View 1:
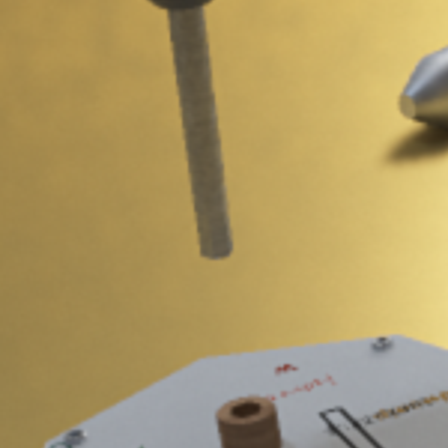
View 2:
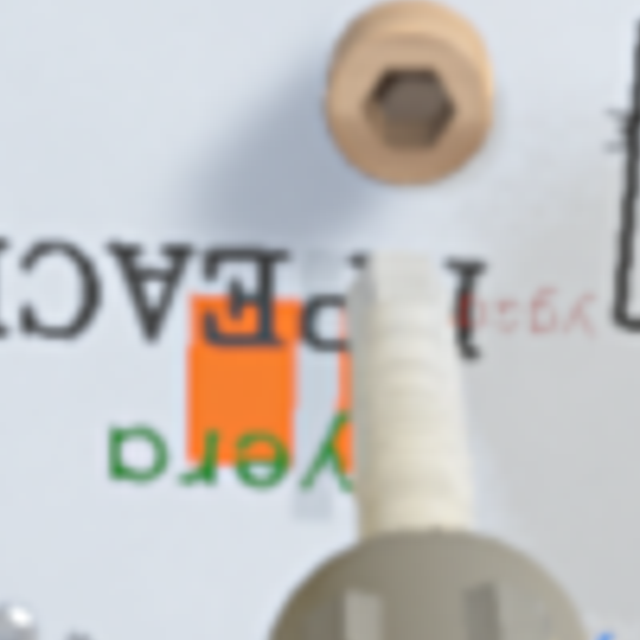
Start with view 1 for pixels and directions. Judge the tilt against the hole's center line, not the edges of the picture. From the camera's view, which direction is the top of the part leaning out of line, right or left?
Right
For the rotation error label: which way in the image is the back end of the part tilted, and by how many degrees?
Right, 3°
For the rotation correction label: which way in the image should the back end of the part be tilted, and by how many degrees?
Left, 3°
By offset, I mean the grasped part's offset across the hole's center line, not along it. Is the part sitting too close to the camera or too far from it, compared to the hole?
Too close
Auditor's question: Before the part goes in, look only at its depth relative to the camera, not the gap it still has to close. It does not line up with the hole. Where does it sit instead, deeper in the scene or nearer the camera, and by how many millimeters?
Nearer the camera, 1.9 mm
